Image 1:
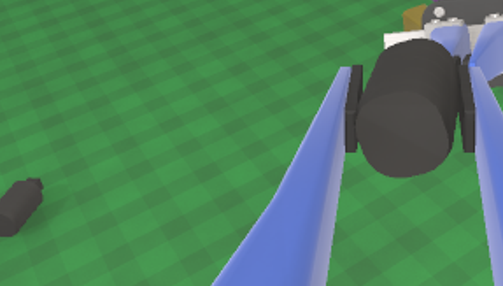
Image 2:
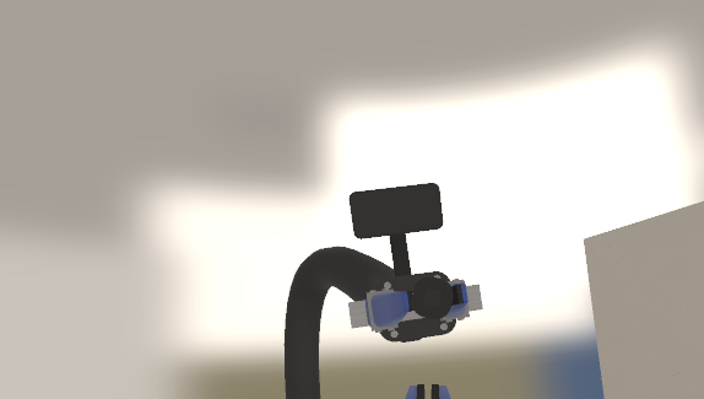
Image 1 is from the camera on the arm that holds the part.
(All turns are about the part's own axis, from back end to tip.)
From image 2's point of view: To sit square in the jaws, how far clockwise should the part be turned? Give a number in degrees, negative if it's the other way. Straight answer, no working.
-19
